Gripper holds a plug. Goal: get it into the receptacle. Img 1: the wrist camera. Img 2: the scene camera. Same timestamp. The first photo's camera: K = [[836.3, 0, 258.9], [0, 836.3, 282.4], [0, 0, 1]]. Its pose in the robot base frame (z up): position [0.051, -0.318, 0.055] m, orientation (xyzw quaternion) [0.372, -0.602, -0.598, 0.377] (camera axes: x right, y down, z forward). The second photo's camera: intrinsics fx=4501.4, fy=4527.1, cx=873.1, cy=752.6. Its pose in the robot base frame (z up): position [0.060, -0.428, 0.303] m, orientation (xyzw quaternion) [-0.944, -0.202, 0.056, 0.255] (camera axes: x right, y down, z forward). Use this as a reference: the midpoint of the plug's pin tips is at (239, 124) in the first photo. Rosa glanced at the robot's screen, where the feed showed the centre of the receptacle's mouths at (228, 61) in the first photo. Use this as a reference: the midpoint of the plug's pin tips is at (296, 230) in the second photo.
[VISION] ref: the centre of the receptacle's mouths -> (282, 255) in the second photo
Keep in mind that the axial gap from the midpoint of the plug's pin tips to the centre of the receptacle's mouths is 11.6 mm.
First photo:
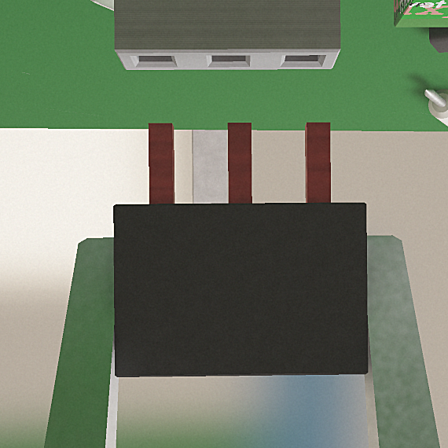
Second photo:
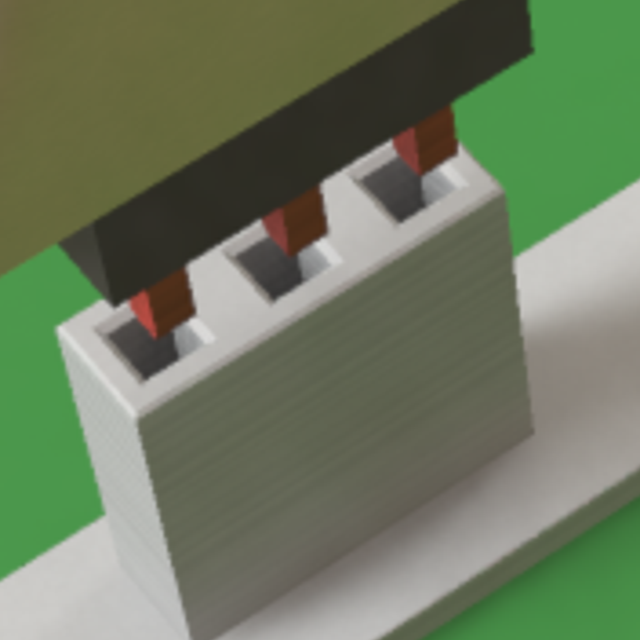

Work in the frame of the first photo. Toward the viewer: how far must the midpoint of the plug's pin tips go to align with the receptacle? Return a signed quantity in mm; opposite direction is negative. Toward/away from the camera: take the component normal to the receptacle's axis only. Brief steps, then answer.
The first photo: leading end at (239, 124), receptacle at (228, 61)
The second photo: leading end at (296, 230), receptacle at (282, 255)
Let g be the gap along the axis, d the offset away from the first photo's camera, and s the offset to the right in the first photo
s ≈ 1.6 mm
In the first photo it looks 9.4 mm out along the axis: 0.97 g + 0.26 d = 9.4
In the second photo it looks 1.6 mm out along the axis: 0.6 g + 0.72 d - 0.34 s = 1.6
Solving: g = 11.5 mm, d = -6.6 mm
=> -6.6
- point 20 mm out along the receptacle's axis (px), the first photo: (229, 184)
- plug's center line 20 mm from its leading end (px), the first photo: (240, 254)
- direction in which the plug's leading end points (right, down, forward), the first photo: [-0.01, -1.00, 0.00]
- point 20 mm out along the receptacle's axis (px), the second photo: (251, 93)
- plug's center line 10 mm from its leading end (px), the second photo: (281, 148)
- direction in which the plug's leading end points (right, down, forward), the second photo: [0.00, 0.50, 0.86]
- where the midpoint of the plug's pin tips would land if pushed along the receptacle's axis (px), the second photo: (313, 321)
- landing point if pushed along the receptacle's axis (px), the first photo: (238, 49)
